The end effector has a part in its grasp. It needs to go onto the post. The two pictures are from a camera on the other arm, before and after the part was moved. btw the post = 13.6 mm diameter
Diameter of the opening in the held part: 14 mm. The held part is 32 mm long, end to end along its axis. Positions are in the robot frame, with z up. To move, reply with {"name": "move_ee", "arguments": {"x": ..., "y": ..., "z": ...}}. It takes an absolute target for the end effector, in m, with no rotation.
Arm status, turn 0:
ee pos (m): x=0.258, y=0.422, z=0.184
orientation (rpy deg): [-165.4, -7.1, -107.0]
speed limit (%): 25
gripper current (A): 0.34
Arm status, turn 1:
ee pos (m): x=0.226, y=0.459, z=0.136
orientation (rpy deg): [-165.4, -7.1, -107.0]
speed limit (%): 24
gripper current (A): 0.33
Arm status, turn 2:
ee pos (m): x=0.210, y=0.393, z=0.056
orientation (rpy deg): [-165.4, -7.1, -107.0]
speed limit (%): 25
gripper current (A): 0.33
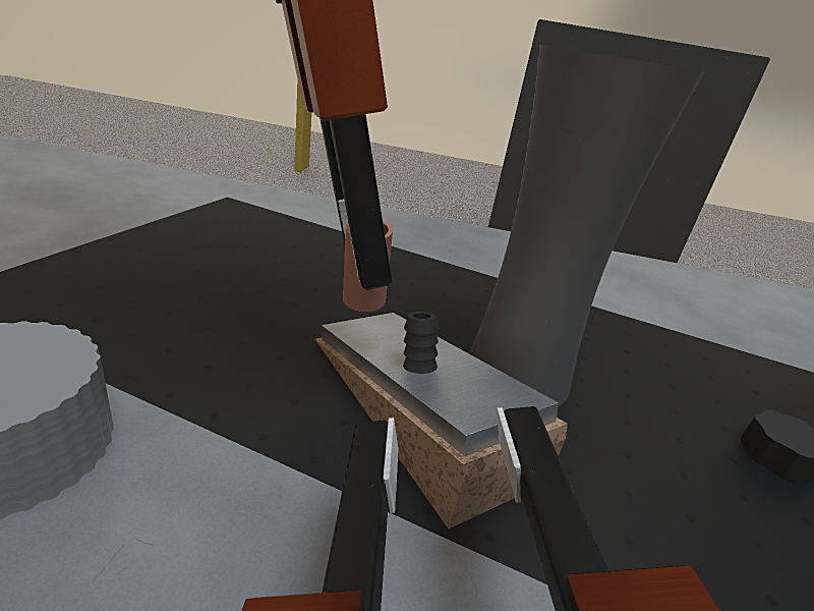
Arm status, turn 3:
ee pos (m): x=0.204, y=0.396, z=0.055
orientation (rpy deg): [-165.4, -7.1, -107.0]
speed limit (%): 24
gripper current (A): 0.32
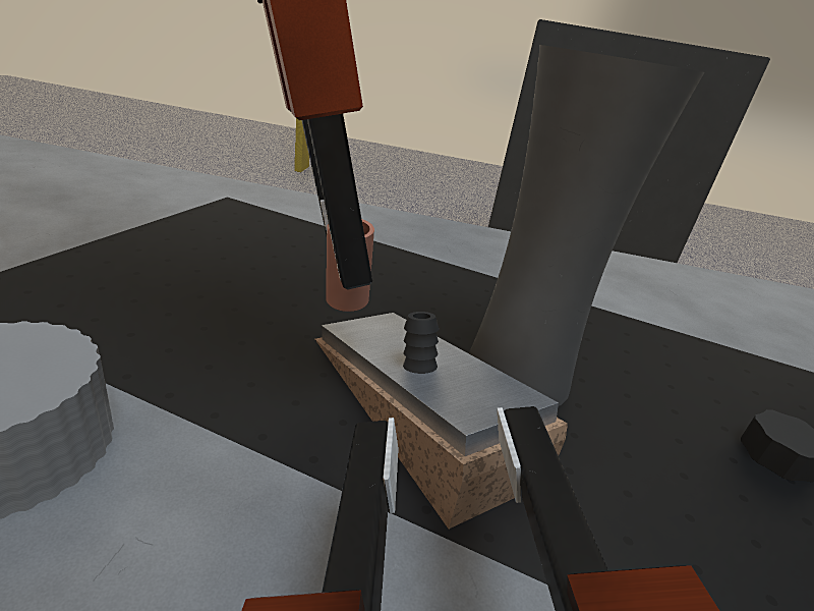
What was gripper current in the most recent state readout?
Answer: 0.32 A
